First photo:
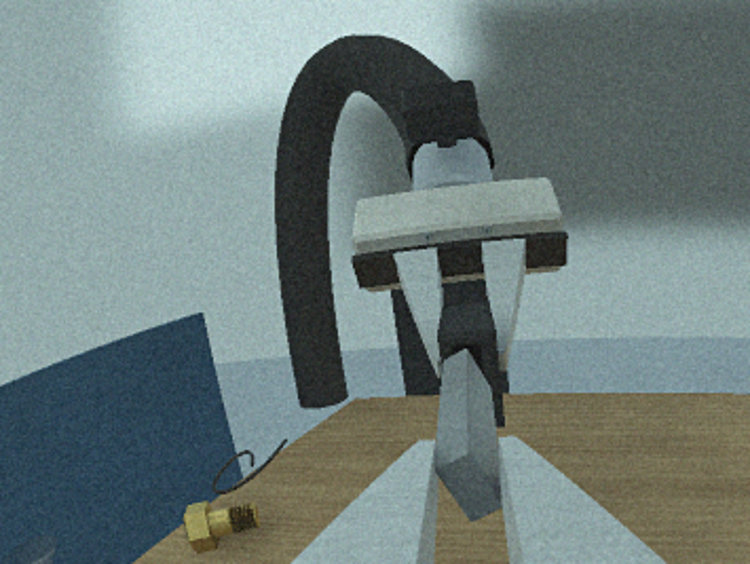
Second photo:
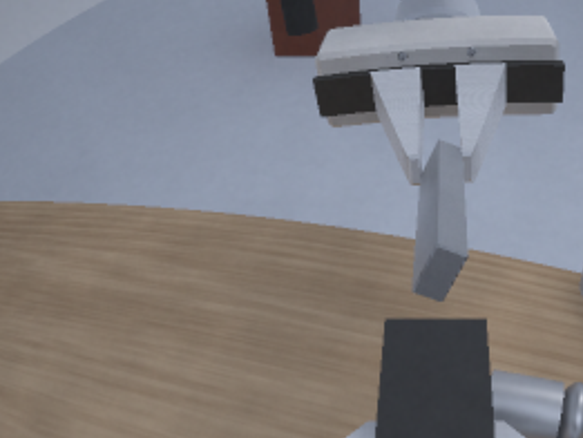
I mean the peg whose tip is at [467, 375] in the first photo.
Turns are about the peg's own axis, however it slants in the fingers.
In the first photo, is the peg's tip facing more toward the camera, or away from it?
Away
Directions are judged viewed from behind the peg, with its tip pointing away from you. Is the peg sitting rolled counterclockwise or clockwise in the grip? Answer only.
Counterclockwise
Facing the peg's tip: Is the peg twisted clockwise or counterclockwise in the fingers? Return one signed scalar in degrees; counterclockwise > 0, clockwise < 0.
-28
